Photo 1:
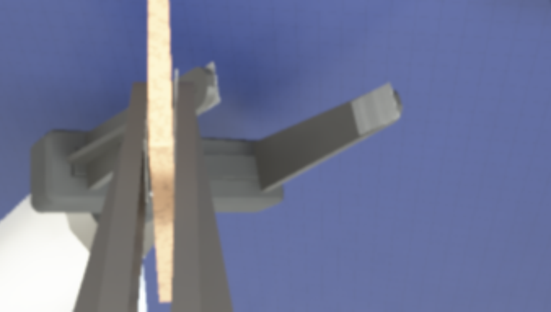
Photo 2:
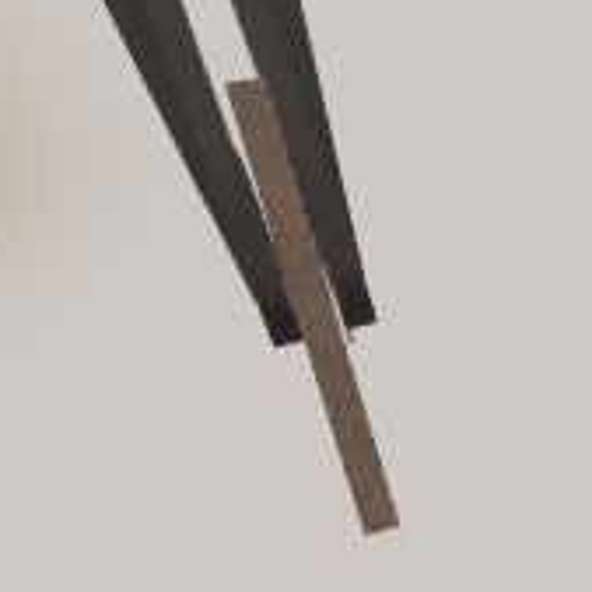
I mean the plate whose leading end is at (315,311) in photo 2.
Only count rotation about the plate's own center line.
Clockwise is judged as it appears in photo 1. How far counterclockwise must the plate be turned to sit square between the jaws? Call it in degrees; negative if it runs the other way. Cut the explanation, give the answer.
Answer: -3

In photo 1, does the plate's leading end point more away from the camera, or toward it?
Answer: Away

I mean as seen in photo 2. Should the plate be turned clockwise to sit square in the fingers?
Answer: No
